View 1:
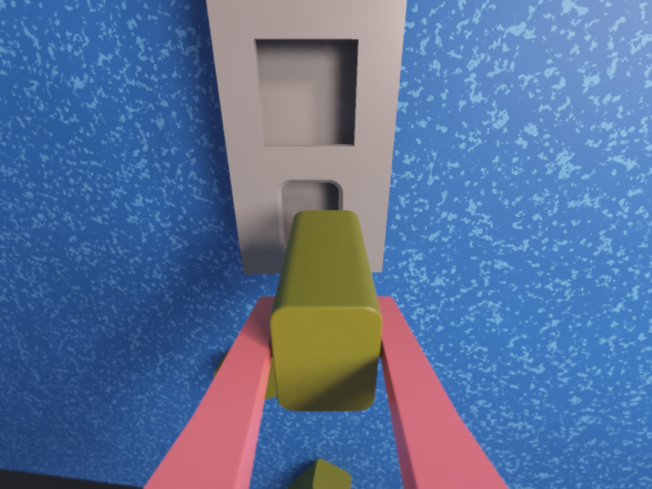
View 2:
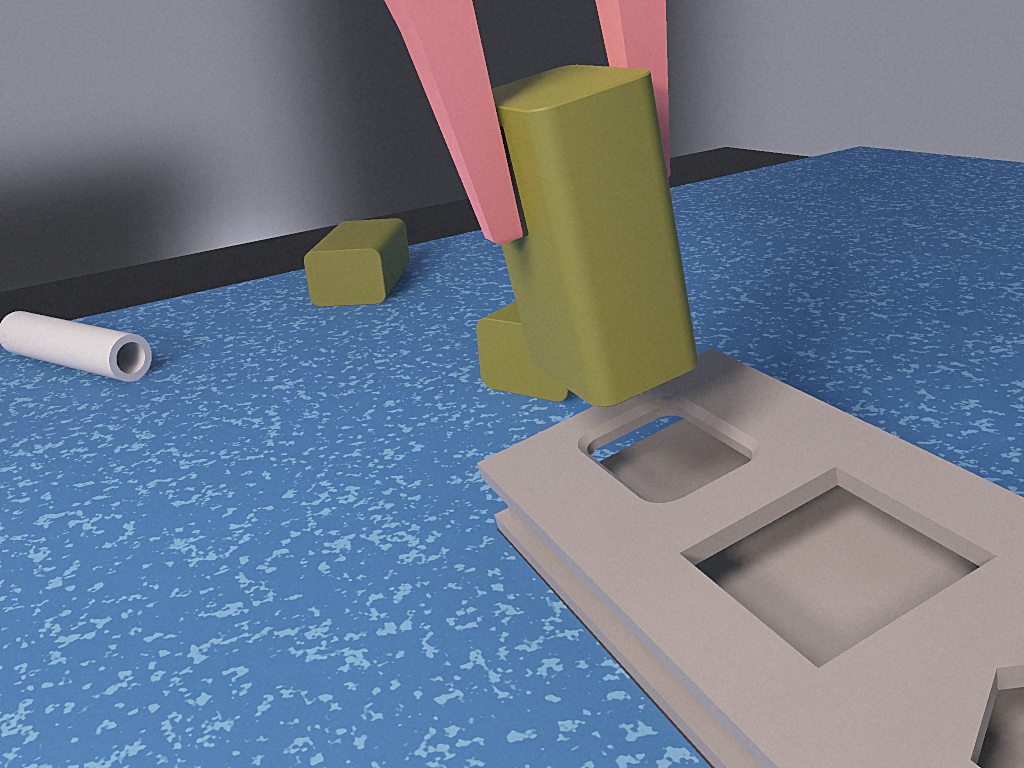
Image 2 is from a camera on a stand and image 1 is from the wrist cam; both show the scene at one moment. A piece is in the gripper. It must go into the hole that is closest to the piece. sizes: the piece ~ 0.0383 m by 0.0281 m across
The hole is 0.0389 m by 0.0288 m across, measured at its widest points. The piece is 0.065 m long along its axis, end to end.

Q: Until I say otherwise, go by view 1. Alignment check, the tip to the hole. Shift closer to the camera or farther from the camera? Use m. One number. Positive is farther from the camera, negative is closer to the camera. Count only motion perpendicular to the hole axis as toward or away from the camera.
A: -0.004
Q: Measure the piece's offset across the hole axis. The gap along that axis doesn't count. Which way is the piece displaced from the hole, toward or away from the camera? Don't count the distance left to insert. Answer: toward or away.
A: away
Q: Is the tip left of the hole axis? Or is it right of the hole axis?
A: right
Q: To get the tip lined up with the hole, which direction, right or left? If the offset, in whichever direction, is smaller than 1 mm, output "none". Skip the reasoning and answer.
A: left
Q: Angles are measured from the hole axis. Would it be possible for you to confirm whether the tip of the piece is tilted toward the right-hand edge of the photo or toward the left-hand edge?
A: It is tilted toward the right-hand edge.
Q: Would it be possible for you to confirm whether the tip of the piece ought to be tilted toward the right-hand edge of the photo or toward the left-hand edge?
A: It ought to be tilted toward the left-hand edge.
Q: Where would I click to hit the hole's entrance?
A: (310, 220)
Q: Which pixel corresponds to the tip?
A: (326, 250)
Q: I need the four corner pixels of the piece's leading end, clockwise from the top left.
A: (292, 210), (359, 210), (355, 286), (296, 286)
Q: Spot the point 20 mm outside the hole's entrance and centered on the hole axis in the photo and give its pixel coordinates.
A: (310, 237)
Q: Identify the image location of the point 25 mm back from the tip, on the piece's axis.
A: (326, 281)
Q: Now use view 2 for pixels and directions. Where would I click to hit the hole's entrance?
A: (664, 444)
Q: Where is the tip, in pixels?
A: (611, 362)
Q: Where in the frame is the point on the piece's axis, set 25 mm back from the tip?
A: (590, 265)
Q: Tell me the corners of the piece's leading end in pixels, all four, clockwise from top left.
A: (525, 360), (620, 320), (707, 364), (600, 413)
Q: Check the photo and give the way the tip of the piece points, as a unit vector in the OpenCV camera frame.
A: [0.23, 0.87, 0.44]
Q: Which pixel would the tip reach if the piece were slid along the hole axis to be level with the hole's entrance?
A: (633, 451)
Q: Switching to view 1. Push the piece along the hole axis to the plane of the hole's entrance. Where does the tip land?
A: (324, 227)
